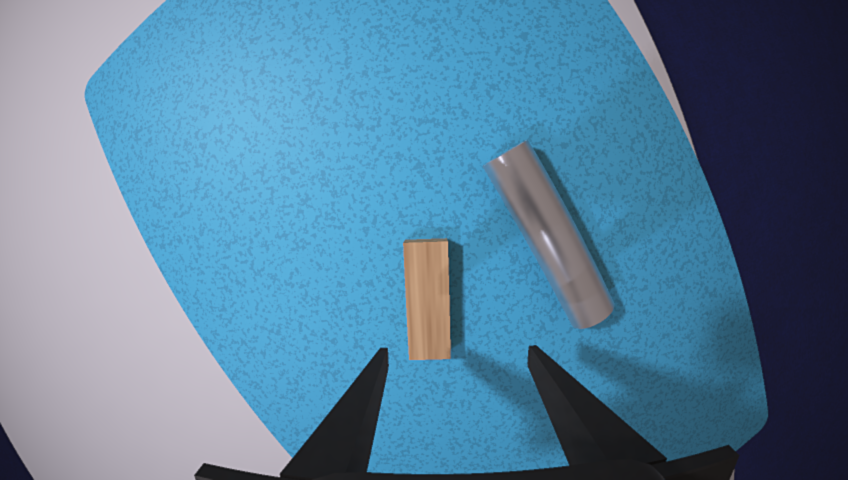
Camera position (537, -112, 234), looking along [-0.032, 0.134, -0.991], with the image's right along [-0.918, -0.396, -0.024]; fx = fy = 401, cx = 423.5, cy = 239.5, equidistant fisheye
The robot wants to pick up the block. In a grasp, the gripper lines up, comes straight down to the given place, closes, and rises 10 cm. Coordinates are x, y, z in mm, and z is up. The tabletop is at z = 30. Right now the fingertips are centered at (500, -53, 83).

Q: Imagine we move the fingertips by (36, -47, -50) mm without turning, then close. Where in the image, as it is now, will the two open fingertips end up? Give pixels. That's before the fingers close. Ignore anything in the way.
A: (368, 209) and (482, 208)

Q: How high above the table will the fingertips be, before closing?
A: 3 mm

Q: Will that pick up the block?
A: No

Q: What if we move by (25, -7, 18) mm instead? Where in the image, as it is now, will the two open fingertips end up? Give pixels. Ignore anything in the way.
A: (327, 333) and (487, 334)

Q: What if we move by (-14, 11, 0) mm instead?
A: (409, 390) and (543, 386)

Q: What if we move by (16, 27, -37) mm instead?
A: (348, 356) and (460, 358)

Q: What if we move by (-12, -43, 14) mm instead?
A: (461, 285) and (613, 281)

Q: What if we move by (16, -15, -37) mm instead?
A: (378, 287) and (496, 287)

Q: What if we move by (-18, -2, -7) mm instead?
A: (429, 362) and (560, 358)

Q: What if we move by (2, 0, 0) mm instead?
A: (383, 354) and (522, 353)

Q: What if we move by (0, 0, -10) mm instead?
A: (390, 347) and (522, 345)
